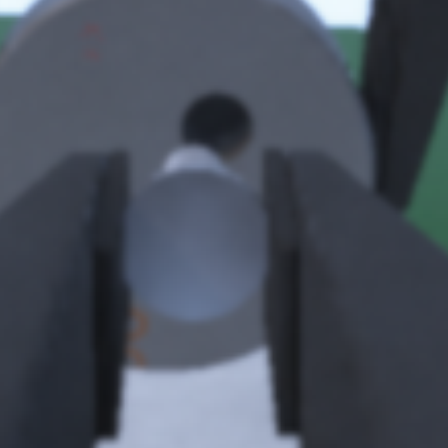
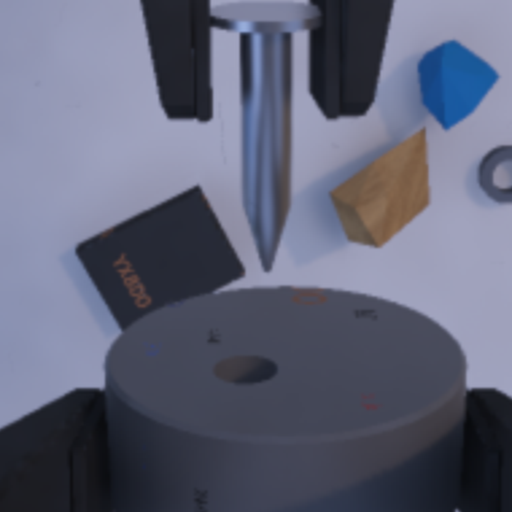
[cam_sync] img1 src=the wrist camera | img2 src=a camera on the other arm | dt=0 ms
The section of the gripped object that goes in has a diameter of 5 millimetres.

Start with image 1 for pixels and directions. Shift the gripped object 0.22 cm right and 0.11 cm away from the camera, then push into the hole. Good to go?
No. Swing the gripped object's back end 4 degrees away from the camera, pivoting on its tip. Then make that move, and guide it straight in.
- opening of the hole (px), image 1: (217, 128)
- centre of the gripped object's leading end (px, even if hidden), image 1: (193, 154)
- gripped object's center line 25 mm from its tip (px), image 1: (194, 238)
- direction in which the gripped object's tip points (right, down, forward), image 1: [-0.04, -0.04, 1.00]
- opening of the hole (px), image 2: (245, 369)
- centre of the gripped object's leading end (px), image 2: (267, 271)
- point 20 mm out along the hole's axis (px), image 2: (243, 186)
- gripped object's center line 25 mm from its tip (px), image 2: (266, 26)
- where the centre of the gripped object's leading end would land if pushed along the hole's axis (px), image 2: (267, 372)
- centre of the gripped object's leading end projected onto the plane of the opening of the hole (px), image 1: (193, 117)

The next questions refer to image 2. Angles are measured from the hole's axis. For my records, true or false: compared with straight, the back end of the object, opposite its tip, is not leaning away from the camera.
True

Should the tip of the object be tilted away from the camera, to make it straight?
No
